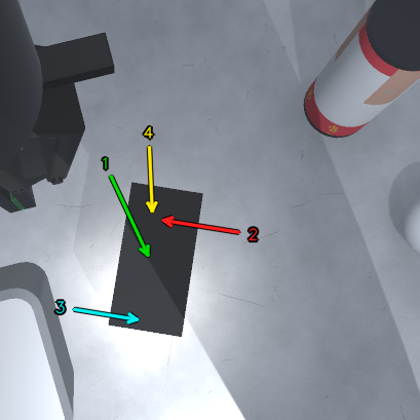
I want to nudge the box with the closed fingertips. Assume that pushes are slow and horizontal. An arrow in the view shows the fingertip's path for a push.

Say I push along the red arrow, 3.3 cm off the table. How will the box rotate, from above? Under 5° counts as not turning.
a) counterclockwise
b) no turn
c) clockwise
a
